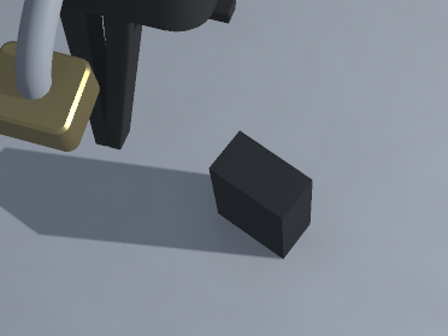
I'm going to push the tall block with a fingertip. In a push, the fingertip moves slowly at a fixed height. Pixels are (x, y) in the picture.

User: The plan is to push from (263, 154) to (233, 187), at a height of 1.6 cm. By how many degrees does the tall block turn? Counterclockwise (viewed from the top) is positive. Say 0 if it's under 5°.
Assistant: 31
